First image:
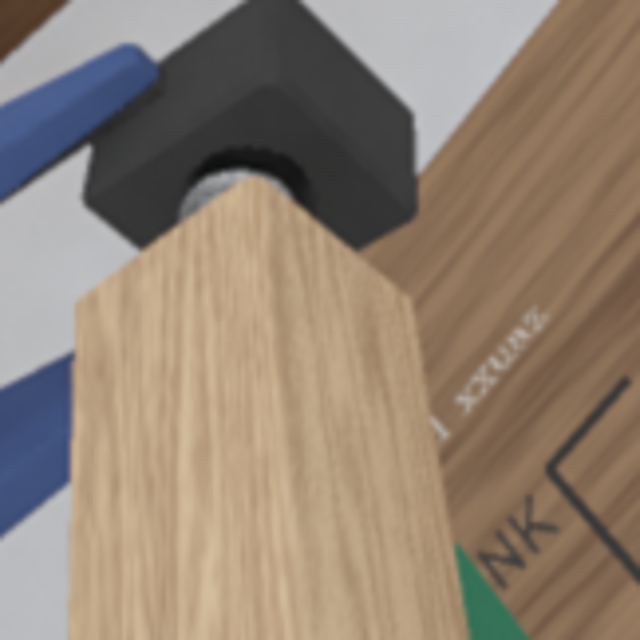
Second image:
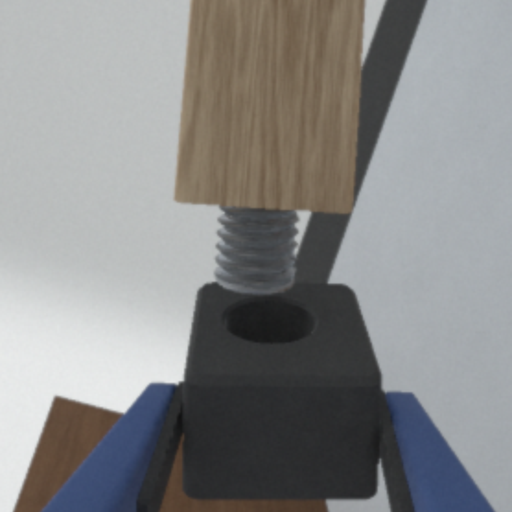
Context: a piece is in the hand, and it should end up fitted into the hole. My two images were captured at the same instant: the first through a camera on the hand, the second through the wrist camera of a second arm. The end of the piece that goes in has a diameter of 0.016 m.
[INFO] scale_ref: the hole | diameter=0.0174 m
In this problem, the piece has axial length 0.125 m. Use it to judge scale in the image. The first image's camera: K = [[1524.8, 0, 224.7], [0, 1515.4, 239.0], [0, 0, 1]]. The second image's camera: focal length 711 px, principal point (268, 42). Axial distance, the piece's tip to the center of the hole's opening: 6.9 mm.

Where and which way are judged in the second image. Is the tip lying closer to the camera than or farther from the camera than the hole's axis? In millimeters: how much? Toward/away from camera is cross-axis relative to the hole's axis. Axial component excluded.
1 mm farther
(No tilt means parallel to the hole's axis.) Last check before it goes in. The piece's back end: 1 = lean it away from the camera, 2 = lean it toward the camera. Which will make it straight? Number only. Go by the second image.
2
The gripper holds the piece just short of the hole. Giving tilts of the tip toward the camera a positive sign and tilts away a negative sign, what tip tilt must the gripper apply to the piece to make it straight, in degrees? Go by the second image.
-5°
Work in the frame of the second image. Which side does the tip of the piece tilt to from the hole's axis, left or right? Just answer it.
Left
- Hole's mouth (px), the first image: (249, 197)
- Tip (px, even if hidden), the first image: (237, 213)
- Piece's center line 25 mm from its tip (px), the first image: (247, 347)
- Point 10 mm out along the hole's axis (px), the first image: (246, 246)
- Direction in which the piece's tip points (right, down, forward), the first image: [-0.04, -0.67, 0.74]
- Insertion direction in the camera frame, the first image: [0.06, -0.68, 0.73]
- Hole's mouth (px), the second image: (270, 318)
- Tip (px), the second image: (254, 281)
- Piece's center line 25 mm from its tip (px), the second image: (263, 151)
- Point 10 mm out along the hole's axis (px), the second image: (271, 268)
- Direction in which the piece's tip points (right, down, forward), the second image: [-0.07, 1.00, 0.01]
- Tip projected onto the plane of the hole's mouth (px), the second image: (253, 315)
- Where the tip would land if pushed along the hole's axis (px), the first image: (240, 179)
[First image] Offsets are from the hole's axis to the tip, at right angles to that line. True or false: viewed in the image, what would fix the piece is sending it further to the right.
True
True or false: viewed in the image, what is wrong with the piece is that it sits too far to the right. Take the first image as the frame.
False
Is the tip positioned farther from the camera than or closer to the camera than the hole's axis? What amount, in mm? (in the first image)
3 mm closer
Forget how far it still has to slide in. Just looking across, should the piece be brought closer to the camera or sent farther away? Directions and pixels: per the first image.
farther away
